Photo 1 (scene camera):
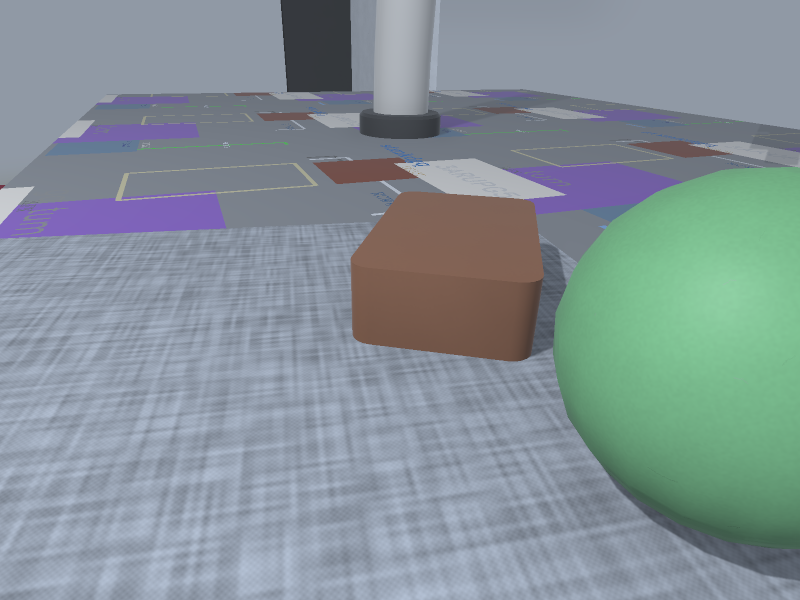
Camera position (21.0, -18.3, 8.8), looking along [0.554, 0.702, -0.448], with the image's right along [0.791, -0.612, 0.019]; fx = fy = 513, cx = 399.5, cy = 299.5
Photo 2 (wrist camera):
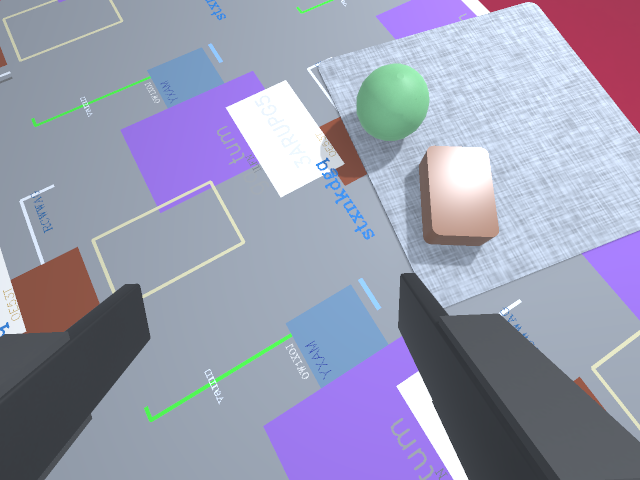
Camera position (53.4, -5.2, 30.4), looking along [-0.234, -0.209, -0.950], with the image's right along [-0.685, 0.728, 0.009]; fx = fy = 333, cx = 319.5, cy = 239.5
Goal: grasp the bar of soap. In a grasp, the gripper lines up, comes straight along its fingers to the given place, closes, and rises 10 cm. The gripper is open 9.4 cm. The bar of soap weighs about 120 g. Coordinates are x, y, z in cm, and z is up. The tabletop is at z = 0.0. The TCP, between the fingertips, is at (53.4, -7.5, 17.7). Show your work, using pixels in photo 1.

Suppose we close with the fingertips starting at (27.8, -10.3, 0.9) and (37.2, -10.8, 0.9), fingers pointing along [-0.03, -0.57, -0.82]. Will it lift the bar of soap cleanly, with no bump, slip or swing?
Open fingertips: (412, 393) and (632, 303)
Their height above the table: 0.9 cm
Way in: clear.
The fingers overlap it by 3.0 cm from their tips.
They meet a corner or a slope.
That's too steep for friction to hold.
Answer: No
